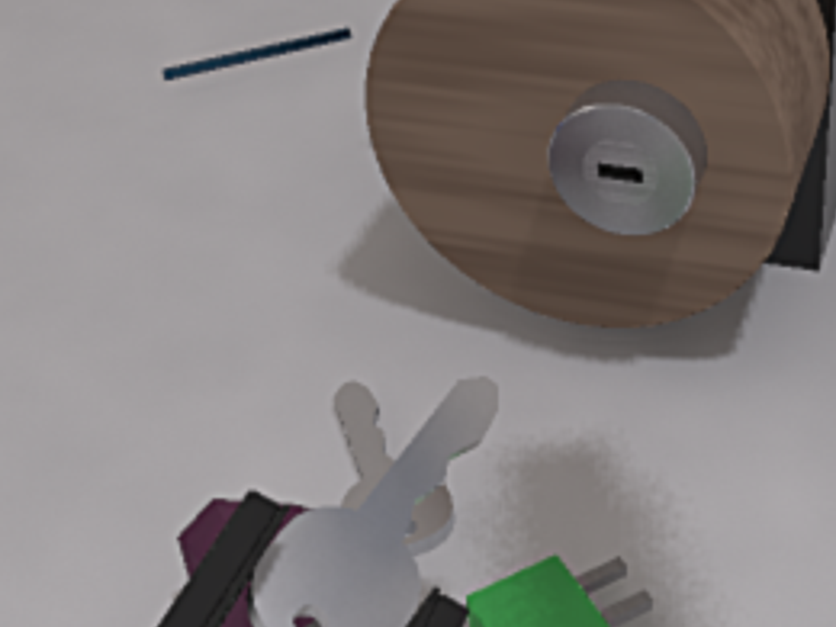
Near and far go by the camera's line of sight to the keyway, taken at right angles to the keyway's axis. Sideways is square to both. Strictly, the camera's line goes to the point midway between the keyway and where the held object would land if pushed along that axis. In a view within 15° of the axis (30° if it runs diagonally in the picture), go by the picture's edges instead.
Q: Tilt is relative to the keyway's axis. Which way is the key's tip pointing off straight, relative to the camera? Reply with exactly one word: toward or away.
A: toward
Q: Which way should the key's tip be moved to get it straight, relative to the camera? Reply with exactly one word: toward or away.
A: away
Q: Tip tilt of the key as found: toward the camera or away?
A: As found, the tip is tilted 9° toward the camera.
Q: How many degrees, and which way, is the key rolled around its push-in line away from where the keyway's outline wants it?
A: 29° clockwise.
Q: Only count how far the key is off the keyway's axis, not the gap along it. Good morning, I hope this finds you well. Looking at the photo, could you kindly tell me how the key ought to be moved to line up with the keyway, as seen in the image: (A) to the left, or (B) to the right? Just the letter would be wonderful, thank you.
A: B
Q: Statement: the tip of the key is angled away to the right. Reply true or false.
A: true
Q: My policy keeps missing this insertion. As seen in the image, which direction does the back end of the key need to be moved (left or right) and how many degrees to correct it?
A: Right, 6 degrees
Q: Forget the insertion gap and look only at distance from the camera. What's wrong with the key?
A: Too close to the camera.
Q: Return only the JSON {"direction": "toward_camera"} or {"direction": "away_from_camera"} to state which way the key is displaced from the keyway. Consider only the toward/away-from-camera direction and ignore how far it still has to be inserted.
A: {"direction": "toward_camera"}
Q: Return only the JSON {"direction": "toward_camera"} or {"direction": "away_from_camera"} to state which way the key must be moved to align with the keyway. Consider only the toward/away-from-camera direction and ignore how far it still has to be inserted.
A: {"direction": "away_from_camera"}
